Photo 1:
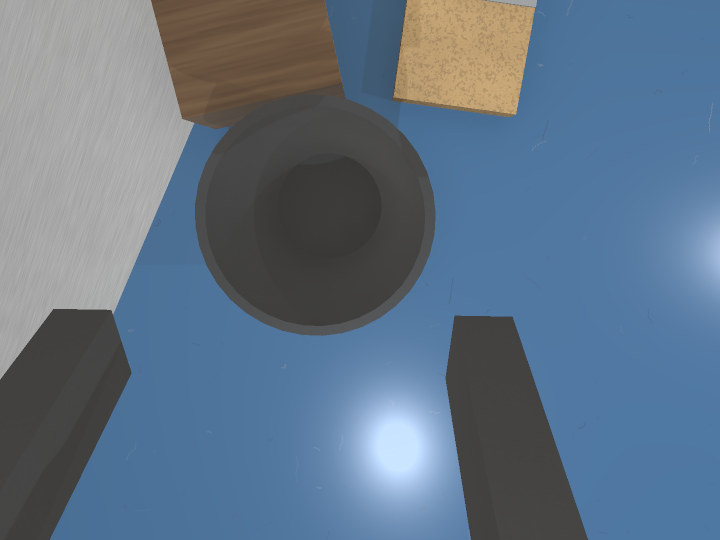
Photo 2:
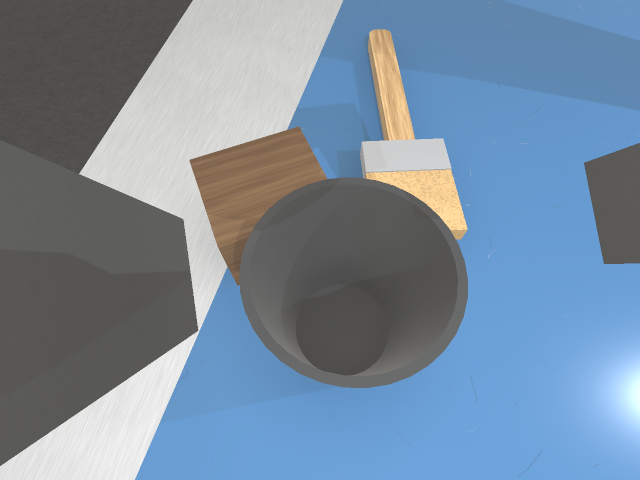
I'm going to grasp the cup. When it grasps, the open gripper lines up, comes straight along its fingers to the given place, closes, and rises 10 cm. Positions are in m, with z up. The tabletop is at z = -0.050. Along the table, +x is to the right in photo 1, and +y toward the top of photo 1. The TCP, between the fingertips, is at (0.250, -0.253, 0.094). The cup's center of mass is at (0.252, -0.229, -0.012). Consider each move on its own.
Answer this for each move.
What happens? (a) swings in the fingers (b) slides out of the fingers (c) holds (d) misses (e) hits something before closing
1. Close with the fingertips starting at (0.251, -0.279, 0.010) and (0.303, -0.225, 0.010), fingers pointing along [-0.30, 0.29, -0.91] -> b
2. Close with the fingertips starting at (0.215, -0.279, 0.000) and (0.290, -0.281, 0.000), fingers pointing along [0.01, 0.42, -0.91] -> d
